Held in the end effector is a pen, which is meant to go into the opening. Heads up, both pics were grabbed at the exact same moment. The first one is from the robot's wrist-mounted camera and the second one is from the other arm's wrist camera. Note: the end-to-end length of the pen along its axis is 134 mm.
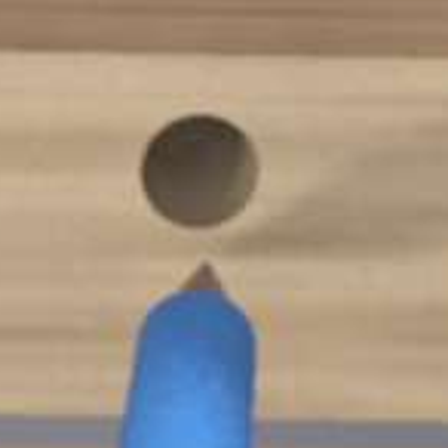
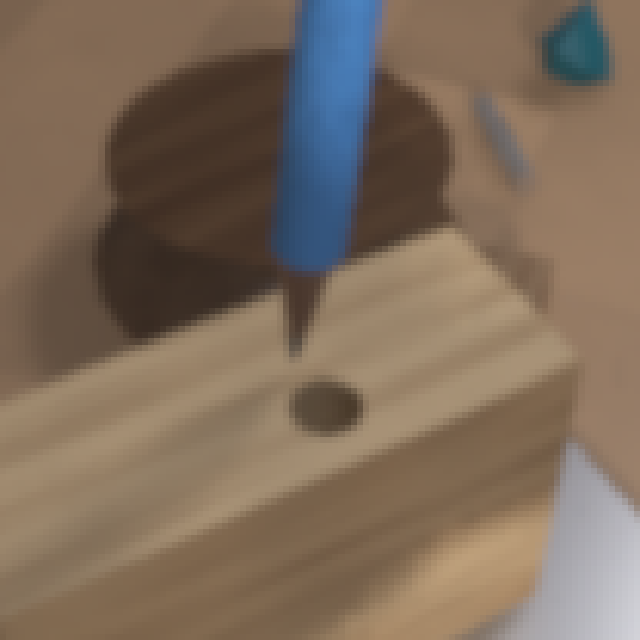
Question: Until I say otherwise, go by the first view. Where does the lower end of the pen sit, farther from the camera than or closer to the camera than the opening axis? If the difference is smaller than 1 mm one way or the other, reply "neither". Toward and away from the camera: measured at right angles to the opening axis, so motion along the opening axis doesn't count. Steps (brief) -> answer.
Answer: The first view: leading end at (206, 267), opening at (199, 171)
The second view: leading end at (293, 358), opening at (326, 406)
Let g be the gap along the axis, d the offset away from the first view's camera, and s the offset to the right in the first view
s ≈ -2.1 mm
In the first view it looks 8.4 mm out along the axis: 0.3 g + 0.95 d + 0.01 s = 8.4
In the second view it looks 6.9 mm out along the axis: 0.67 g + 0.47 d - 0.57 s = 6.9
Solving: g = 2.9 mm, d = 7.9 mm
So: Farther

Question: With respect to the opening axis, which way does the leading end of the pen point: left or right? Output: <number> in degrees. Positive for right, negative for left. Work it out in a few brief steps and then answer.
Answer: Leading end at (206, 267)
30 mm back along its center line: (191, 394)
If it were straight, that would be at (243, 387)
The difference has a component of 51.9 px left
At about 12.47 px/mm, that's 51.9 / 12.47 = 4.2 mm
Its tail end leans asin(4.2 / 30) = 8° that way, so its leading end points right
So: 8
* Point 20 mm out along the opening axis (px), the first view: (222, 239)
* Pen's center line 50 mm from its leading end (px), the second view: (334, 49)
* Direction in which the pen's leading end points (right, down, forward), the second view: [-0.08, 0.74, 0.67]
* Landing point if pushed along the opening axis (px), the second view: (293, 371)
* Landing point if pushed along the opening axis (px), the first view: (202, 257)
